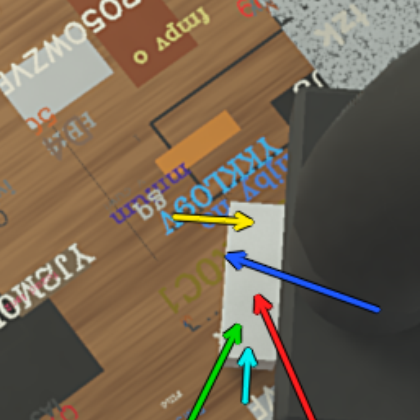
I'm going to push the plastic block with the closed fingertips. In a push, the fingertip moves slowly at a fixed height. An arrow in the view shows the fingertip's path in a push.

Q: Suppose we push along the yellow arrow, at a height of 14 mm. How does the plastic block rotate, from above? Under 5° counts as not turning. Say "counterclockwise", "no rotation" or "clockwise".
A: clockwise
